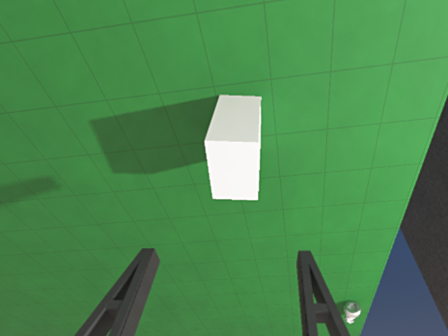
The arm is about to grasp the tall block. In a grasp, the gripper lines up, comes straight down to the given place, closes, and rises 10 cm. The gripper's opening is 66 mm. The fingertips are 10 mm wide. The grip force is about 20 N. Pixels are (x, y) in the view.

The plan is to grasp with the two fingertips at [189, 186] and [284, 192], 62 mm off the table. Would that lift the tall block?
Yes.
